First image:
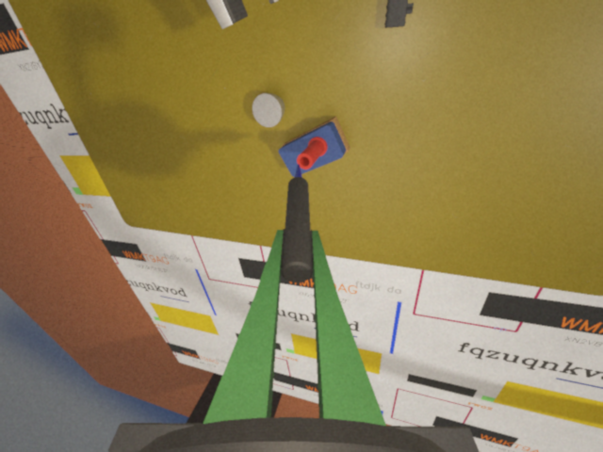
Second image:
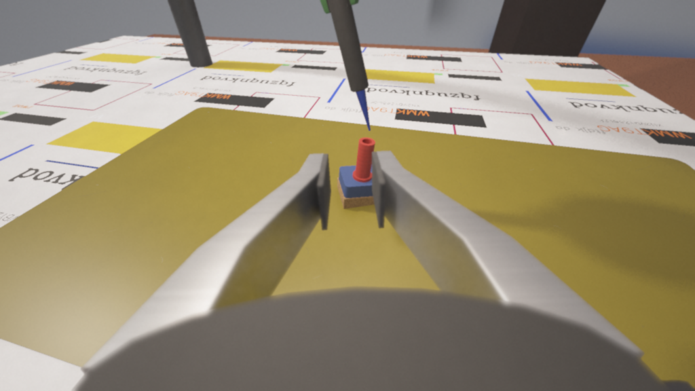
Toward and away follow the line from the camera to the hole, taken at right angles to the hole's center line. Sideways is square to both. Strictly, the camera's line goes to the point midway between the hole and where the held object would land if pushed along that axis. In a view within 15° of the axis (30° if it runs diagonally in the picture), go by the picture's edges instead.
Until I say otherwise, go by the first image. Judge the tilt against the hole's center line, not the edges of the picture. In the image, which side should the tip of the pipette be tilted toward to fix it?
Right
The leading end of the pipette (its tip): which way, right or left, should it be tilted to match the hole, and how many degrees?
Right, 17°
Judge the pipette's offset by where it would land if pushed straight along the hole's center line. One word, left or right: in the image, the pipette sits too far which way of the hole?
left
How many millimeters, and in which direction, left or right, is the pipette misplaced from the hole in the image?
1.8 mm, left
